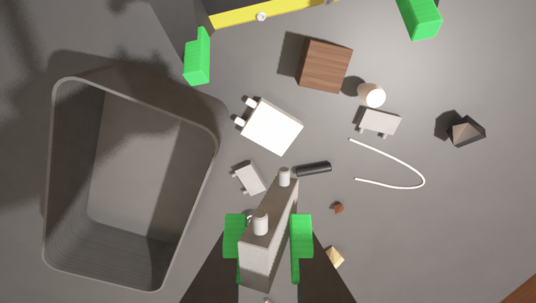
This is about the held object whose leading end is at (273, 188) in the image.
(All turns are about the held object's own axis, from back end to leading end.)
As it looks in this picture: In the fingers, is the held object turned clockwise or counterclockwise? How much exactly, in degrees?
Clockwise, 18.8°
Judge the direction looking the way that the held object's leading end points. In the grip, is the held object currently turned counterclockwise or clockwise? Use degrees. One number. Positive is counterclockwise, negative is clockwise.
18.8
